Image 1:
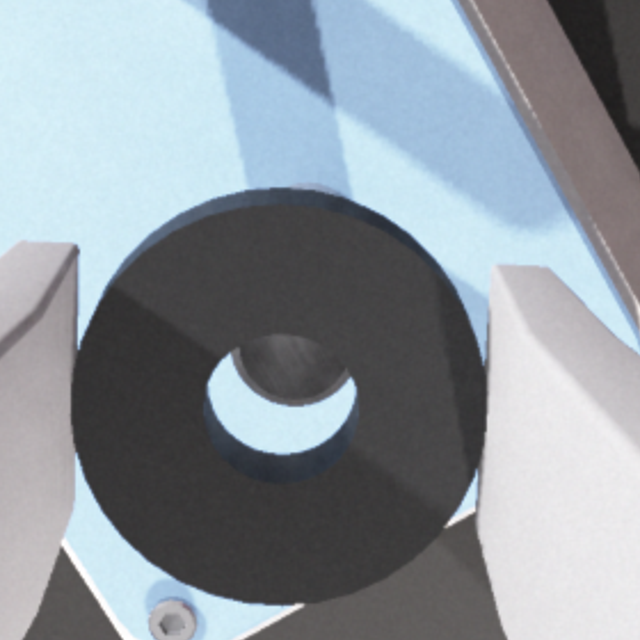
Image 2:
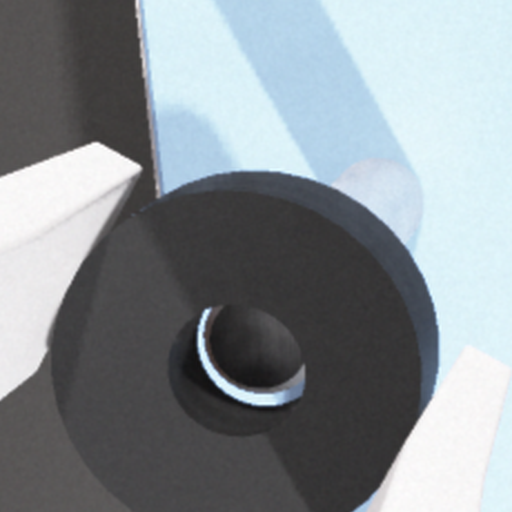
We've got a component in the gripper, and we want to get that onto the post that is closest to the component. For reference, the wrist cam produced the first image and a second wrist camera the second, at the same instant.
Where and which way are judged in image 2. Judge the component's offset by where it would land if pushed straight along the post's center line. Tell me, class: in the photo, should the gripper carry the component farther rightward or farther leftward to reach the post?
It should carry it farther leftward.
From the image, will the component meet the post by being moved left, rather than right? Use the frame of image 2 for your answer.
Yes
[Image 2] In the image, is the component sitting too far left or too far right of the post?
Right
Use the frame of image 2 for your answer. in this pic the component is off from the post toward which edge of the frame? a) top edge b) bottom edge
a
